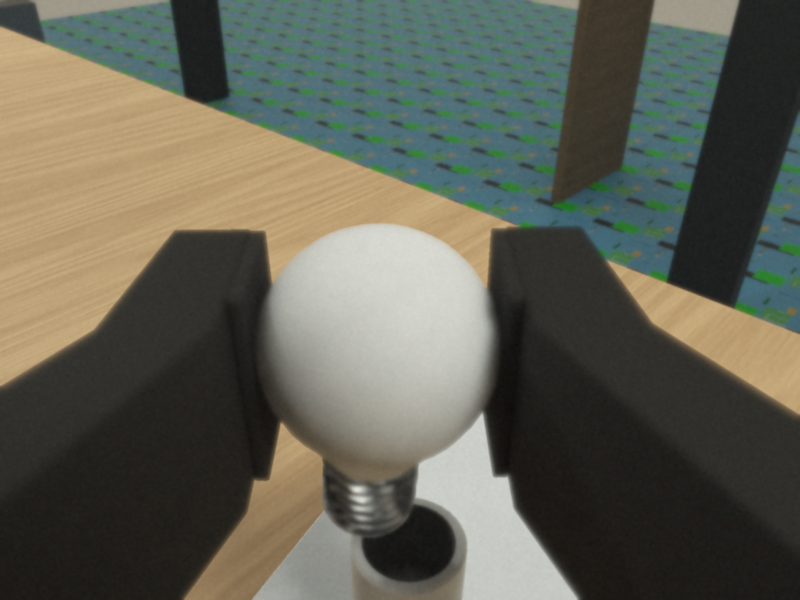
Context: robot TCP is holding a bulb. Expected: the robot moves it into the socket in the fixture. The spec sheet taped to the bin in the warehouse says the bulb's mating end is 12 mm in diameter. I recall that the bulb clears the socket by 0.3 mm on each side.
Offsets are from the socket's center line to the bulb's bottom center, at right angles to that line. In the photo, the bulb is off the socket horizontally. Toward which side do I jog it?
The right side
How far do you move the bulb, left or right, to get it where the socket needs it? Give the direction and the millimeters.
5 mm right
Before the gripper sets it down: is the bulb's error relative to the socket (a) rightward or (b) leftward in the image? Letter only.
b
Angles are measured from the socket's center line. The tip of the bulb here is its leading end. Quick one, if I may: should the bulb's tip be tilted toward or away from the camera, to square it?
Toward
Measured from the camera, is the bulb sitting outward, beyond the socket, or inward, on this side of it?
Outward
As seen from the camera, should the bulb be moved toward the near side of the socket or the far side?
near
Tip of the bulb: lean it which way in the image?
Right
